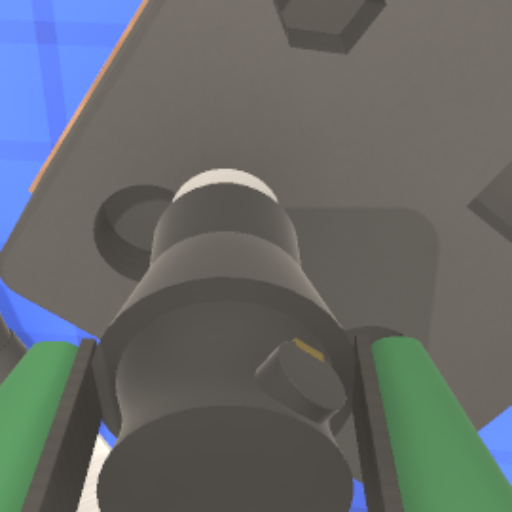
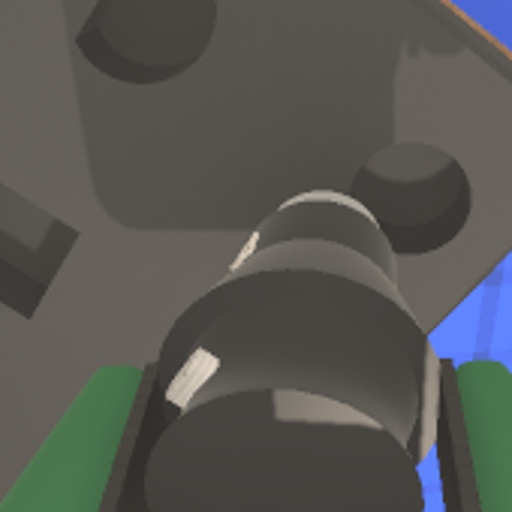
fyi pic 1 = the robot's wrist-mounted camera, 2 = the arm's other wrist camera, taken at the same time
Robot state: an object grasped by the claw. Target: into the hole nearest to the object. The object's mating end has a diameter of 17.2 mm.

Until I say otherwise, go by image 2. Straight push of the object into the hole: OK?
Not yet. Move the object 12.8 mm to the right and 4.8 mm toward the viewer. Then guide it straight in.
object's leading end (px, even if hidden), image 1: (225, 213)
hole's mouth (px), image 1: (149, 236)
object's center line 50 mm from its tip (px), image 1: (226, 447)
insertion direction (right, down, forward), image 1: [-0.02, -0.61, 0.79]
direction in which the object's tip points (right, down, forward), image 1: [-0.04, -0.63, 0.77]
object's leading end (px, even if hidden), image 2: (324, 239)
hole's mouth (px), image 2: (410, 200)
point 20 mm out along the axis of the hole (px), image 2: (420, 260)
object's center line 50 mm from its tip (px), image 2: (290, 456)
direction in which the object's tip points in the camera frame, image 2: [0.05, -0.56, 0.83]
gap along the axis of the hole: 2.7 mm
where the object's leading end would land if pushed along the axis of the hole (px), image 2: (325, 232)
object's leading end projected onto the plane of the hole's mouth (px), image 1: (226, 205)
